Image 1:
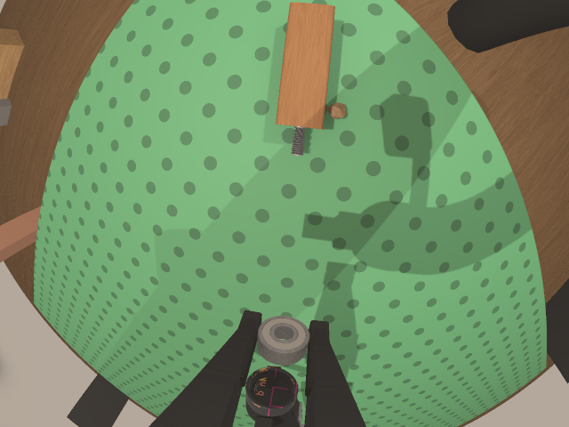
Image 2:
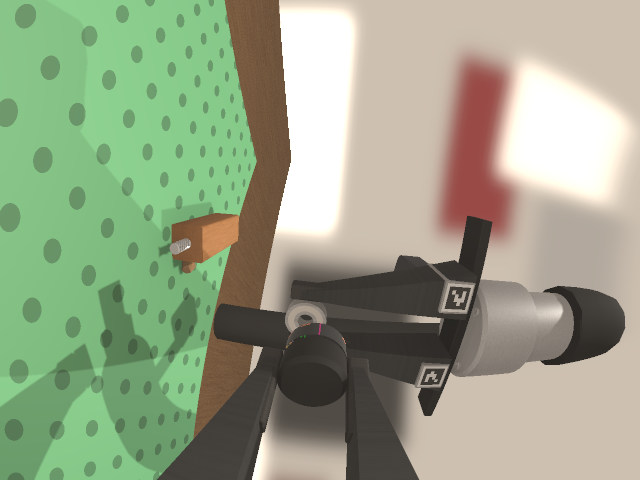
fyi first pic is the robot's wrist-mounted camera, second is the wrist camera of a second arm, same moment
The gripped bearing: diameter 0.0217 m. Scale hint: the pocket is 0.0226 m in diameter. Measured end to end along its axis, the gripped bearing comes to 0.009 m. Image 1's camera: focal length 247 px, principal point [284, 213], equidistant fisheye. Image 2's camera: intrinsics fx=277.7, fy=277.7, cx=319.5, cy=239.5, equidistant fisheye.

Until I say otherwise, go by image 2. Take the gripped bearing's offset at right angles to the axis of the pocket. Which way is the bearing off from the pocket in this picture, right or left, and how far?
Left, 7.2 mm
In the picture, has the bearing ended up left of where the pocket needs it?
Yes
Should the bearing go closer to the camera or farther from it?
Closer
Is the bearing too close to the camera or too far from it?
Too far
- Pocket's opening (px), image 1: [272, 386]
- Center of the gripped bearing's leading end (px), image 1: [282, 345]
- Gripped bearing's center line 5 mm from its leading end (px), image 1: [283, 338]
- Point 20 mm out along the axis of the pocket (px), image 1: [275, 365]
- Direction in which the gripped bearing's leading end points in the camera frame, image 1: [-0.10, 0.93, 0.34]
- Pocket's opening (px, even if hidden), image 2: [316, 347]
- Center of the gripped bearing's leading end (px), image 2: [305, 321]
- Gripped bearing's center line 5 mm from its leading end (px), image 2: [306, 317]
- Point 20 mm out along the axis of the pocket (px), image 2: [318, 325]
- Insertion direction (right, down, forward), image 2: [-0.05, 0.20, -0.98]
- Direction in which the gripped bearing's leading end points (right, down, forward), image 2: [-0.06, 0.20, -0.98]
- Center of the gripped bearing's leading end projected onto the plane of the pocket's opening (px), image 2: [299, 348]
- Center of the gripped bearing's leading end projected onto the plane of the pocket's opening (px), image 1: [277, 375]
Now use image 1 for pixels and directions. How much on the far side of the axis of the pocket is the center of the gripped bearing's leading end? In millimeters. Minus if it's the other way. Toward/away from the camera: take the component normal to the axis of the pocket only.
7.2
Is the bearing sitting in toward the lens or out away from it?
out
